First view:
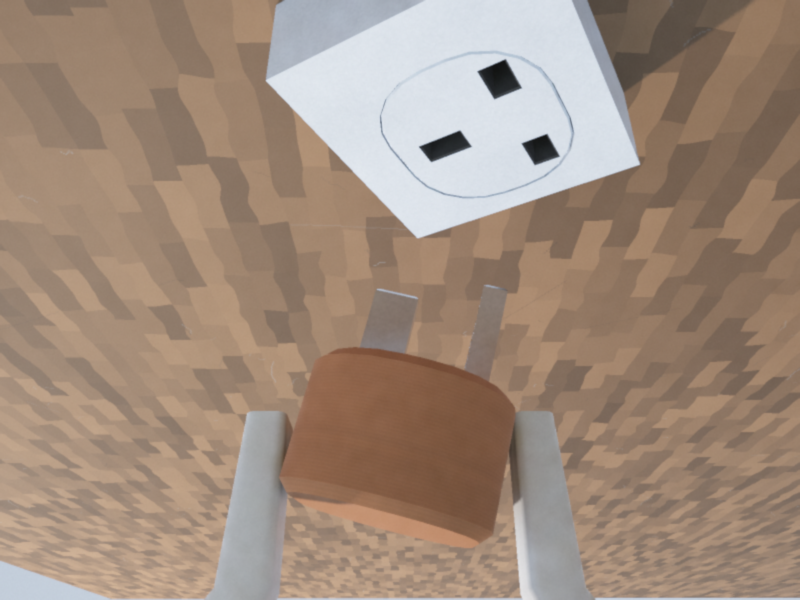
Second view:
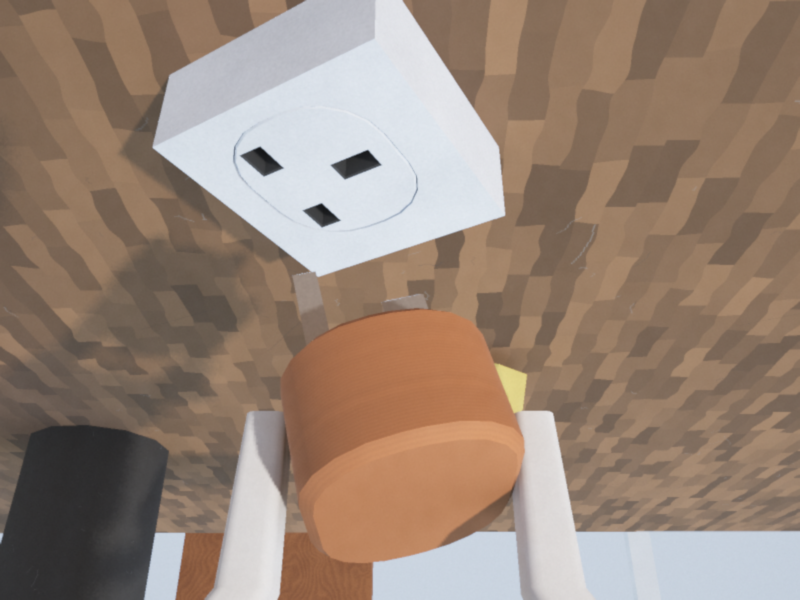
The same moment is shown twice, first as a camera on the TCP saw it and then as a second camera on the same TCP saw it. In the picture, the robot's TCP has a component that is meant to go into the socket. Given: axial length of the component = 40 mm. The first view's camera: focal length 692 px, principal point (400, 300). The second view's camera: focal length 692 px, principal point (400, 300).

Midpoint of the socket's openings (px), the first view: (478, 134)
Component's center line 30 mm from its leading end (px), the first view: (397, 464)
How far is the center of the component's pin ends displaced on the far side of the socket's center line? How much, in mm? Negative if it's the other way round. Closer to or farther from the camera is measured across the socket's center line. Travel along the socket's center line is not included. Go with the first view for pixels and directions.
4.5
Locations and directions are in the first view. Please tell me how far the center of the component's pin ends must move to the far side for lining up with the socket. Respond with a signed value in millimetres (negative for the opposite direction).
-4.5
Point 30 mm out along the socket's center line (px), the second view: (319, 292)
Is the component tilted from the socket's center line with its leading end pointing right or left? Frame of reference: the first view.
Right
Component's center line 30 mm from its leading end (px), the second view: (402, 453)
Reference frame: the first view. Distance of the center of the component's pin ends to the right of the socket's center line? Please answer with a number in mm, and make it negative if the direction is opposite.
-9.6
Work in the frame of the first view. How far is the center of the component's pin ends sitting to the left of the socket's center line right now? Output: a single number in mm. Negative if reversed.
9.6
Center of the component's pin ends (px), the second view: (363, 310)
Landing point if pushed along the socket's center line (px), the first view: (432, 152)
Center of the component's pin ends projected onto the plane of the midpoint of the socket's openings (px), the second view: (367, 159)
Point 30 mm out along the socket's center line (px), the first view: (487, 255)
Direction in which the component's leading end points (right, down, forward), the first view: [0.24, -0.90, 0.36]
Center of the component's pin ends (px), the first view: (437, 304)
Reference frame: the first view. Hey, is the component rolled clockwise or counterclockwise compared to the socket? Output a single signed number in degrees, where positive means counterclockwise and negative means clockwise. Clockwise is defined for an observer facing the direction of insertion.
-30
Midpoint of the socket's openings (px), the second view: (327, 176)
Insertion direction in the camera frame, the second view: [0.00, -0.86, 0.50]
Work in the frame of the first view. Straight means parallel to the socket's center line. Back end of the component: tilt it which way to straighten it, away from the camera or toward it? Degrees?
Toward the camera, 7°
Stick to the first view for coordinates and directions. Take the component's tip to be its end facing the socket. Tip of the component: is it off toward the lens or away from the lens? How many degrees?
Toward the lens, 7°
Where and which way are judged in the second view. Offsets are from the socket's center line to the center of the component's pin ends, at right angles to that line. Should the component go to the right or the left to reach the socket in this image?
The left
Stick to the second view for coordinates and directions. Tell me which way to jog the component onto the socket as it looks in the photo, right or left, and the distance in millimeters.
Left, 8.5 millimeters
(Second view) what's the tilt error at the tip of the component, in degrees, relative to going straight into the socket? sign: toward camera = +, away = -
-10°
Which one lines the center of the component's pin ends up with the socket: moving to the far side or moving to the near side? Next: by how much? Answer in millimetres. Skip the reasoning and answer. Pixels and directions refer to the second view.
Far side, 6.4 mm
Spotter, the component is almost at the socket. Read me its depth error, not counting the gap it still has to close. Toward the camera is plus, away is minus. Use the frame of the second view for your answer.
+6.4 mm
